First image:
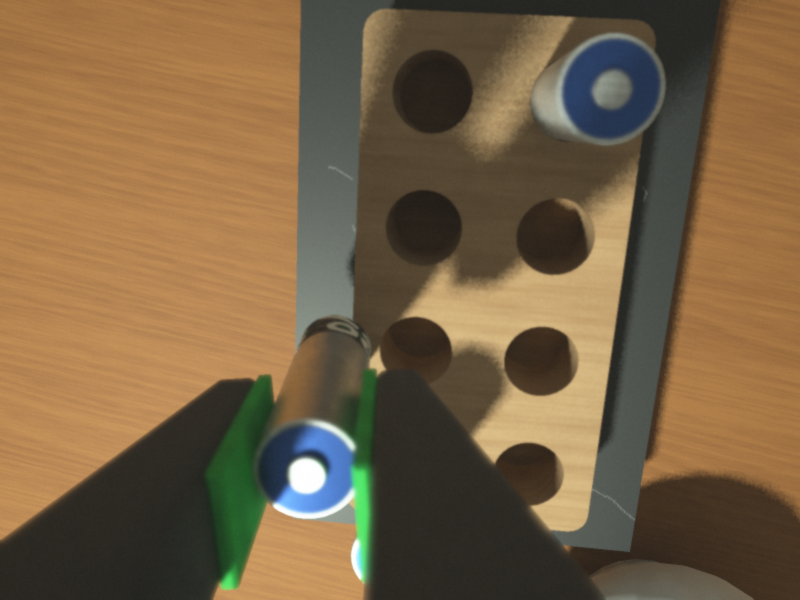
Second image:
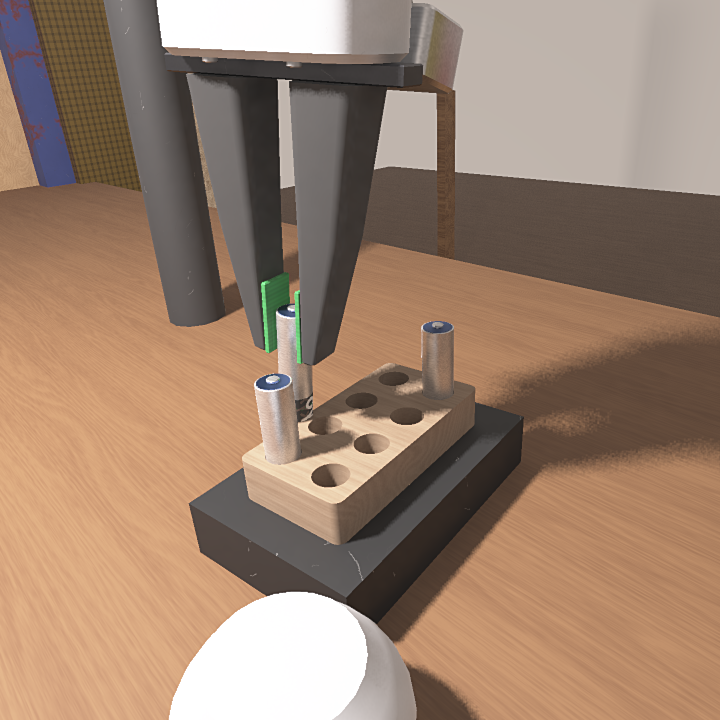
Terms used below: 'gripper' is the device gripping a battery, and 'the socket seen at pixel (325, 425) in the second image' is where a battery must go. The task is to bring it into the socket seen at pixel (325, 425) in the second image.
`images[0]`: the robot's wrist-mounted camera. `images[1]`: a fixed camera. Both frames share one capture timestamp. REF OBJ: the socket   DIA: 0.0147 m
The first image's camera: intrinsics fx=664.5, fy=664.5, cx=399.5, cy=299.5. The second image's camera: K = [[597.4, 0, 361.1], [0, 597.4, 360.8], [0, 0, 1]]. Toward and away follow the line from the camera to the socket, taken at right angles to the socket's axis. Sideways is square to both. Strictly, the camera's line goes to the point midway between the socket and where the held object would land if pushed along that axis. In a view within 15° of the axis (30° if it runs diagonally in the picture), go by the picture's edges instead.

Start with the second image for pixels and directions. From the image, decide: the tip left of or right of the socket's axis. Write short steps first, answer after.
Tip at (296, 413), socket at (325, 425)
Gap along the axis ≈ 0.8 mm
Pushed straight in, it lands at (297, 415)
Its miss has a component of 26.7 px left
Scale that way ≈ 2.31 px/mm
Offset = 26.7 / 2.31 = 11.6 mm
Answer: left
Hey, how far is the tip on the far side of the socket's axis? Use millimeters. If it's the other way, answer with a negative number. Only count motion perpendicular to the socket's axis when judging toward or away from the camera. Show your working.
The second image: tip at (296, 413), socket at (325, 425)
The first image: tip at (335, 348), socket at (415, 351)
Let g be the gap along the axis, d the offset away from the second image's camera, and s the offset to the right in the second image
s ≈ -11.5 mm
In the second image it looks 6.6 mm out along the axis: 0.85 g + 0.53 d + 0.01 s = 6.6
In the first image it looks -16.1 mm across the axis (right is positive): -0.8 d + 0.6 s = -16.1
Solving: g = 0.7 mm, d = 11.5 mm
Answer: +11.5
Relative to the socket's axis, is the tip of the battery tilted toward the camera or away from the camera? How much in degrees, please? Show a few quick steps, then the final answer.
If it were straight, the battery would be seen about 60° from end-on
It's seen about 56° from end-on
Its back end leans 60 - 56 = 4° toward the camera, so its tip points away from the camera
Answer: away, 4 degrees
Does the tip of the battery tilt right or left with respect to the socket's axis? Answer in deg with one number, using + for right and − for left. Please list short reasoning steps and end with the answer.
Tip at (296, 413)
50 mm back along its center line: (293, 310)
If it were straight, that would be at (283, 307)
The difference has a component of 10.1 px right
At about 2.5 px/mm, that's 10.1 / 2.5 = 4.0 mm
Its back end leans asin(4.0 / 50) = 5° that way, so its tip points left
Answer: -5
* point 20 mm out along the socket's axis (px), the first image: (408, 389)
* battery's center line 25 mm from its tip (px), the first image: (324, 396)
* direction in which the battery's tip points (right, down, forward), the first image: [-0.02, -0.25, 0.97]
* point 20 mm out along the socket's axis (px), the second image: (320, 384)
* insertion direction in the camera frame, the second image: [0.06, 0.90, 0.44]
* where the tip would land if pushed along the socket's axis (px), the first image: (336, 347)
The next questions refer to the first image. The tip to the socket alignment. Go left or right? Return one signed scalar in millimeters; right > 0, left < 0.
+15.5
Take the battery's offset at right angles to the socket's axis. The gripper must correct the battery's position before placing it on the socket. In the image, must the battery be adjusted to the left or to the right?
To the right
